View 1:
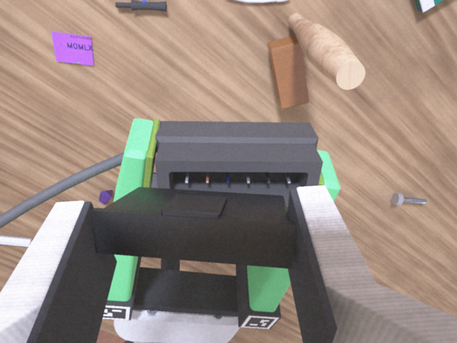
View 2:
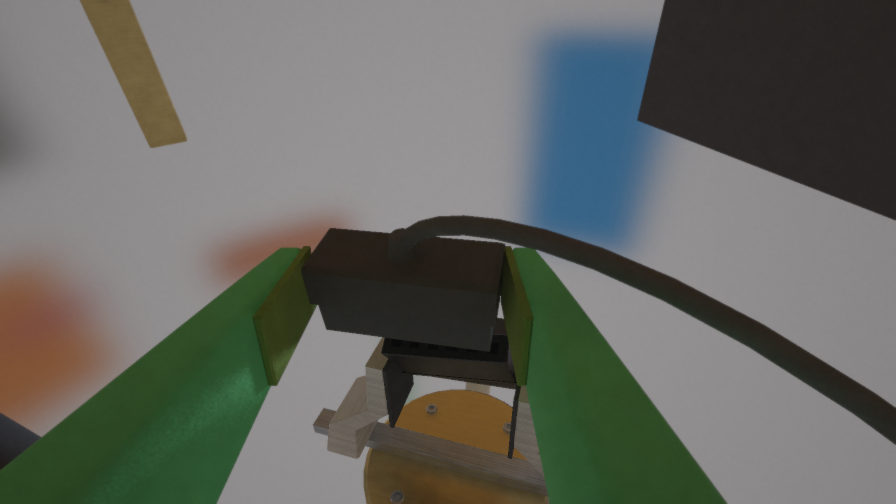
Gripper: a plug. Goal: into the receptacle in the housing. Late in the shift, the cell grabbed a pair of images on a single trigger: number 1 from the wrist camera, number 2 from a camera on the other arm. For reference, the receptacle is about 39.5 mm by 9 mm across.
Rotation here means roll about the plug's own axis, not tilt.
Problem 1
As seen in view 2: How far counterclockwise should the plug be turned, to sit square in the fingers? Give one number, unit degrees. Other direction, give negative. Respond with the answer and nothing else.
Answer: -5.7
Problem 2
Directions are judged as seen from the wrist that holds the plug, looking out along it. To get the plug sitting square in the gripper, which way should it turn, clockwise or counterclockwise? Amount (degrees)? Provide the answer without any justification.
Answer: Counterclockwise, 5.7°
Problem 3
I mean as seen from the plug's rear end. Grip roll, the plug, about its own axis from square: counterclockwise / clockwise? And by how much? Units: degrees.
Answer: Clockwise, 5.7°
